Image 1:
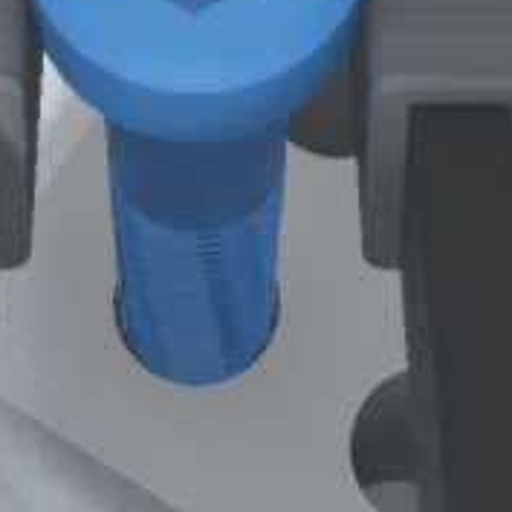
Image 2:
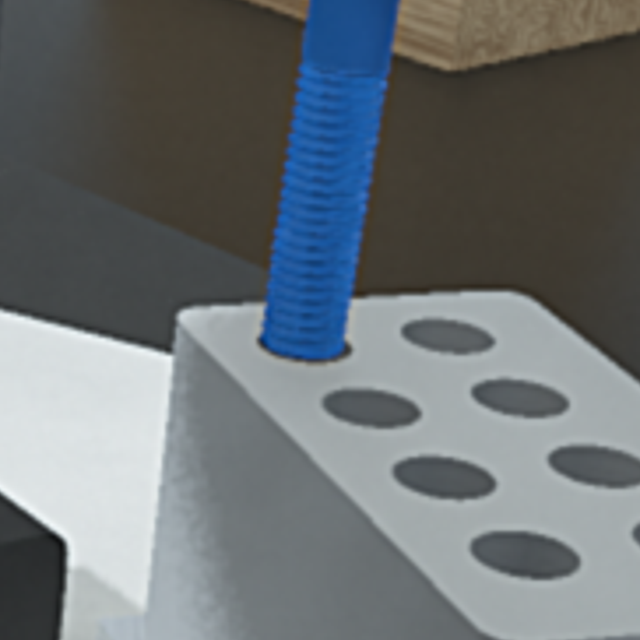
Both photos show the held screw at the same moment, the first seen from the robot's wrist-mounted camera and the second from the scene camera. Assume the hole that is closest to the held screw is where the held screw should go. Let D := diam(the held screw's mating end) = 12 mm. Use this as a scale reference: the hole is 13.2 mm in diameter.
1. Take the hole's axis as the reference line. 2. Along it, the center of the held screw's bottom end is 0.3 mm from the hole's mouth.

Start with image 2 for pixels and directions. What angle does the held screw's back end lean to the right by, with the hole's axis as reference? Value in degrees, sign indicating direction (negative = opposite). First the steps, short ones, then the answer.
Tip at [301, 344]
30 mm back along its center line: [333, 137]
If it were straight, that would be at [328, 137]
The difference has a component of 5.0 px to the right
At about 7.56 px/mm, that's 5.0 / 7.56 = 0.7 mm
Its back end leans asin(0.7 / 30) = 1° that way, so its tip points to the left
=> 1

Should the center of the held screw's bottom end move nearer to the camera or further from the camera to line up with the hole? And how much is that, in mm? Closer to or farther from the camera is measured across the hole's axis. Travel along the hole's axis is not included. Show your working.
Image 2: tip at [301, 344], hole at [304, 344]
Image 1: tip at [196, 314], hole at [196, 302]
Let g be the gap along the axis, d the offset away from image 2's camera, and s the offset to the right in image 2
s ≈ -0.5 mm
In image 2 it looks 0.0 mm out along the axis: 0.93 g + 0.37 d = 0.0
In image 1 it looks -0.9 mm out along the axis: 0.25 g + 0.85 d + 0.47 s = -0.9
Solving: g = 0.4 mm, d = -0.9 mm
=> 0.9 mm further

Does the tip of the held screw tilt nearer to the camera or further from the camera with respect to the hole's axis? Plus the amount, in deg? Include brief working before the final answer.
If it were straight, the held screw would be seen about 68° from end-on
It's seen about 69° from end-on
Its back end leans 69 - 68 = 1° further from the camera, so its tip points nearer to the camera
=> 1° nearer
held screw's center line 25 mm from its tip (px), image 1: [196, 218]
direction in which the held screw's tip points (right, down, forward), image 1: [0.00, 0.40, 0.91]
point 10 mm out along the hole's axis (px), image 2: [313, 277]
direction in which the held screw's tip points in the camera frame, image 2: [-0.07, 0.90, 0.42]
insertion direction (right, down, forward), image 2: [-0.05, 0.90, 0.43]
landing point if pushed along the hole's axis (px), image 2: [300, 346]
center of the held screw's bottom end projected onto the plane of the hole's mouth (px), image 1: [196, 314]

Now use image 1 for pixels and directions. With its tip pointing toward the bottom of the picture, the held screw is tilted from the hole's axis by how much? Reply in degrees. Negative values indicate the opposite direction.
1
